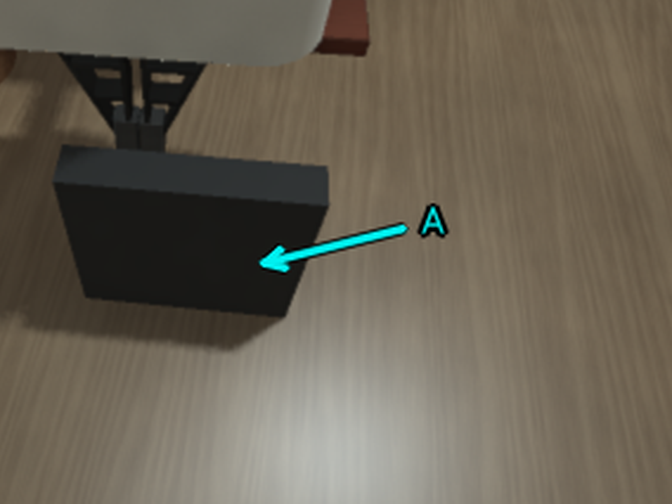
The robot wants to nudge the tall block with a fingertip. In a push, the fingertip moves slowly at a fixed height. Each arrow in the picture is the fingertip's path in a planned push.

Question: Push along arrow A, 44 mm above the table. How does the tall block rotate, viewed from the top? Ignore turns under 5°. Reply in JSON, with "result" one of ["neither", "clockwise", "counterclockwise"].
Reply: {"result": "clockwise"}
